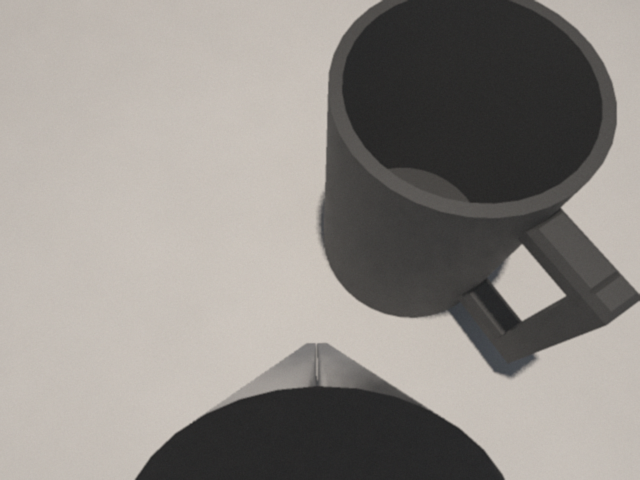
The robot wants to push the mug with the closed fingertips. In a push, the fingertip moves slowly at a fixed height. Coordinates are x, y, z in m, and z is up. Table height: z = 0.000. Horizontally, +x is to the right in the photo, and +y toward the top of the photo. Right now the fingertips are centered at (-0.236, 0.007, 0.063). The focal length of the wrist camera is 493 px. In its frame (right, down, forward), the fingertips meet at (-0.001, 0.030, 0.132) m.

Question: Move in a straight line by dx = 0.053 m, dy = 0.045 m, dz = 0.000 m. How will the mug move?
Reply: It slides, and turns counterclockwise by about 30° (seen from above).

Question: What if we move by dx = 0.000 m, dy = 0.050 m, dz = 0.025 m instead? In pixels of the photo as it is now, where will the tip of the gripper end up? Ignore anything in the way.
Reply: (317, 141)

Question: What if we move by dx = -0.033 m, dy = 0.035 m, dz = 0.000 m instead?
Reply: (205, 232)

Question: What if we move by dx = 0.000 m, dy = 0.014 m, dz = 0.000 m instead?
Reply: (316, 300)
